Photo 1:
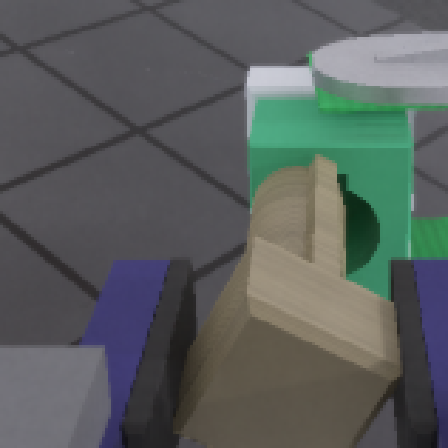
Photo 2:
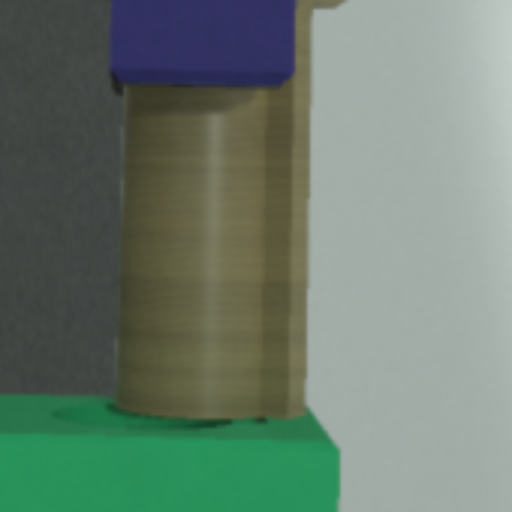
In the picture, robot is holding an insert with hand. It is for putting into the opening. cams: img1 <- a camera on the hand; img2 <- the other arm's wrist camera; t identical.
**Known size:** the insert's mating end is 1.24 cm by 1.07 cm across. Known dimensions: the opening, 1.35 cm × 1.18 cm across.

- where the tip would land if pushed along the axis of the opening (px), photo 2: (197, 409)
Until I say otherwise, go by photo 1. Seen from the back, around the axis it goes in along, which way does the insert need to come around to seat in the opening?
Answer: Counterclockwise
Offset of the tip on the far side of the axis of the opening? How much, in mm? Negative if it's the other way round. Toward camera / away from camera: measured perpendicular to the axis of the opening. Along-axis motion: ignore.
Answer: -3.3
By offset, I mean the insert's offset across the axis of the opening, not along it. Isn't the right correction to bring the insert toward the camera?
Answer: No
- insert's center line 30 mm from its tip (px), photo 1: (289, 349)
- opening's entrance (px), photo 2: (145, 416)
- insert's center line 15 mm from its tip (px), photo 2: (202, 173)
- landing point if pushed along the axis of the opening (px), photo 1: (298, 207)
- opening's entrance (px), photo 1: (330, 233)
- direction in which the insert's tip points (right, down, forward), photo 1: [0.01, -0.38, 0.92]
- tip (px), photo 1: (298, 208)
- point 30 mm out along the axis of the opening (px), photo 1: (330, 380)
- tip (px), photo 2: (197, 407)
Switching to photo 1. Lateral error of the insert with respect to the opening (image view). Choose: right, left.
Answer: Left
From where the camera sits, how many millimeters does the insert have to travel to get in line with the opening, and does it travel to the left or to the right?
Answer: 3.9 mm, to the right
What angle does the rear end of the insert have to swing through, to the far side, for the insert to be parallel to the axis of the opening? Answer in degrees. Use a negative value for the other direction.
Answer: 0
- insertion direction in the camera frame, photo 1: [0.01, -0.38, 0.92]
